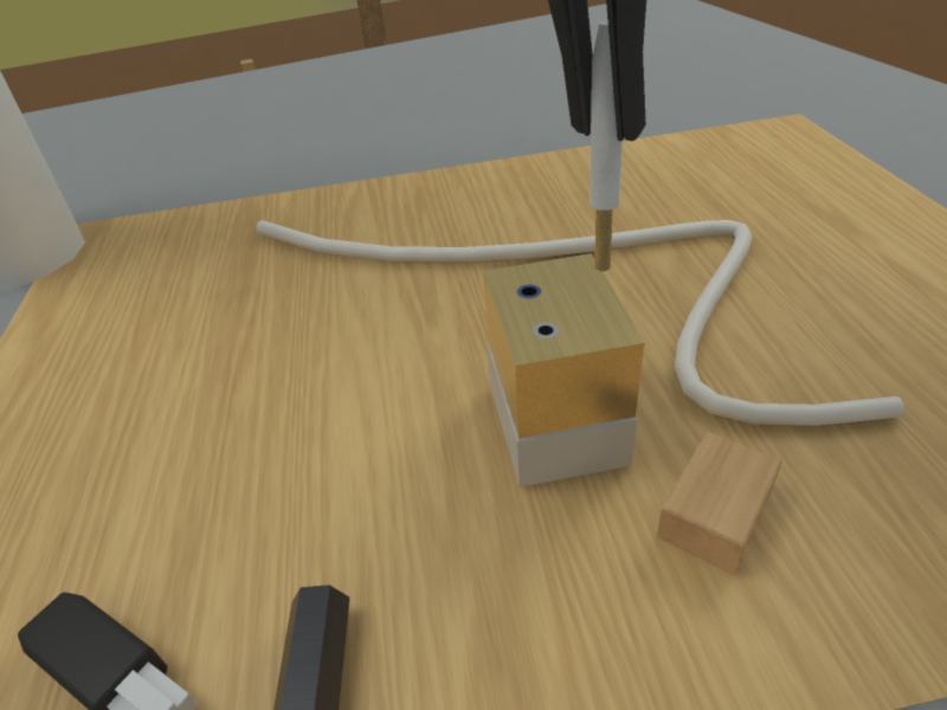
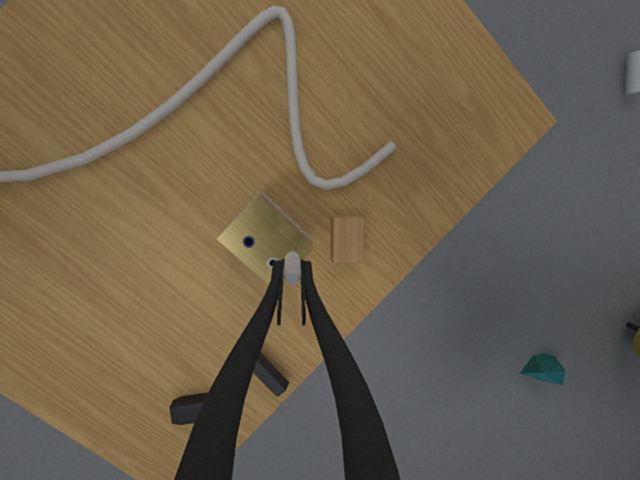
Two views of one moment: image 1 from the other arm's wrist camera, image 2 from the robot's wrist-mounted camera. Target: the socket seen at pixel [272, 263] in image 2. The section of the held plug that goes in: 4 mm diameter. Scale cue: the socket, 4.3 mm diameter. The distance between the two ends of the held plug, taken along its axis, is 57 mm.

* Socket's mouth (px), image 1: [545, 330]
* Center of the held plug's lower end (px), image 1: [602, 269]
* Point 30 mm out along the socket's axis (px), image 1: [545, 234]
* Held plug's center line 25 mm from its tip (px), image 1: [605, 175]
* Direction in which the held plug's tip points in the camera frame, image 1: [0.09, 0.79, 0.60]
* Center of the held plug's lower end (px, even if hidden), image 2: [292, 252]
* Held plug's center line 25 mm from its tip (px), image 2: [292, 261]
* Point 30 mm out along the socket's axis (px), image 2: [272, 277]
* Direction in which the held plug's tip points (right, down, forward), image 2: [-0.08, -0.14, 0.99]
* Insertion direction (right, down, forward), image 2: [-0.12, -0.17, 0.98]
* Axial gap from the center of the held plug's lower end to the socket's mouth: 17.6 mm
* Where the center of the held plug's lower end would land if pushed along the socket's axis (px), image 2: [291, 246]
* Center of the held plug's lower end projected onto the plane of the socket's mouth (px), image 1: [599, 323]
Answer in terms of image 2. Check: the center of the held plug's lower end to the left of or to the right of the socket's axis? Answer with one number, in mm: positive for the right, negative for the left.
10.8
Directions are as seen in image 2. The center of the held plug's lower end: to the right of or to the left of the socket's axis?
Right
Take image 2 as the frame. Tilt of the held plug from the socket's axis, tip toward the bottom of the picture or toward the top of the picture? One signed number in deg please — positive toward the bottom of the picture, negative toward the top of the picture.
2
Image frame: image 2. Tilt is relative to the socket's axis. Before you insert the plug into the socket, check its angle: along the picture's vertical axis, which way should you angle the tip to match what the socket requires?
Up
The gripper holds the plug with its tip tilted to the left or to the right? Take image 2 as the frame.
The tip is tilted to the right.
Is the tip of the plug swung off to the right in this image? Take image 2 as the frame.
Yes.
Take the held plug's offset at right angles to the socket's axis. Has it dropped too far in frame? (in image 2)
No
